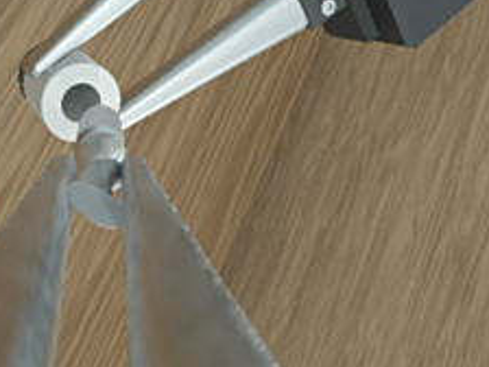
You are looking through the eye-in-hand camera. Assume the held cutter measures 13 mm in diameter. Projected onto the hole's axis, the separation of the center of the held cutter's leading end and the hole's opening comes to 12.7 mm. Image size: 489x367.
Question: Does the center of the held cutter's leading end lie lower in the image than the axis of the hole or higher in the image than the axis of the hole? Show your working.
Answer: Leading end at (100, 125), hole at (81, 103)
Gap along the axis ≈ 12.7 mm
Pushed straight in, it lands at (88, 113)
Its miss has a component of 11.2 px toward the bottom of the picture
Scale that way ≈ 3.04 px/mm
Offset = 11.2 / 3.04 = 3.7 mm
Answer: lower
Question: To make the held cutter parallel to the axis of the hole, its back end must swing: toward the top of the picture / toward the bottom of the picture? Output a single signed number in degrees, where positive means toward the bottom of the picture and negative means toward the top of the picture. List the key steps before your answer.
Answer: Leading end at (100, 125)
50 mm back along its center line: (99, 154)
If it were straight, that would be at (159, 184)
The difference has a component of 32.7 px toward the top of the picture
At about 3.8 px/mm, that's 32.7 / 3.8 = 8.6 mm
Its back end leans asin(8.6 / 50) = 10° that way, so its leading end points toward the bottom of the picture
Answer: 10
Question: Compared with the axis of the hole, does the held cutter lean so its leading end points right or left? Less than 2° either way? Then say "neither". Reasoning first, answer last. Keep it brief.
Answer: Leading end at (100, 125)
50 mm back along its center line: (99, 154)
If it were straight, that would be at (159, 184)
The difference has a component of 57.3 px left
At about 3.87 px/mm, that's 57.3 / 3.87 = 14.8 mm
Its back end leans asin(14.8 / 50) = 17° that way, so its leading end points right
Answer: right
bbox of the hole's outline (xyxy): [61, 82, 101, 123]
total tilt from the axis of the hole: 20°
